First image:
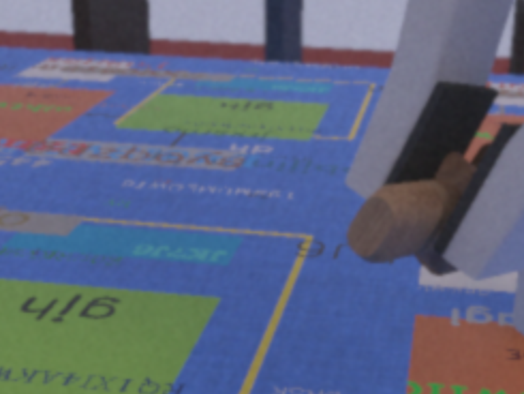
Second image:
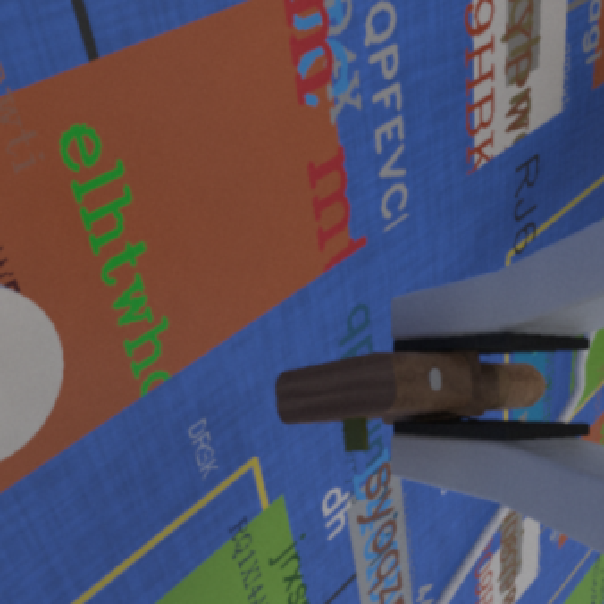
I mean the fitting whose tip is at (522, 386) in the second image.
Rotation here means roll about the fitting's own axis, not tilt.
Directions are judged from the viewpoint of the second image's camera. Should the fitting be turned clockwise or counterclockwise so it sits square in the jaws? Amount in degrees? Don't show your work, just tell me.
clockwise, 6 deg
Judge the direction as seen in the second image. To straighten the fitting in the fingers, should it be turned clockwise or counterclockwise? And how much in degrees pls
clockwise, 6 deg
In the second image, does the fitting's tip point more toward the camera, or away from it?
away
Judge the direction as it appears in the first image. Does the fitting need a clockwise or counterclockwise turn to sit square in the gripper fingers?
counterclockwise
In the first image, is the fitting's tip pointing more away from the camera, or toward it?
toward
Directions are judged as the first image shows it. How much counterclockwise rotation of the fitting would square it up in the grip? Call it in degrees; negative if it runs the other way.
6
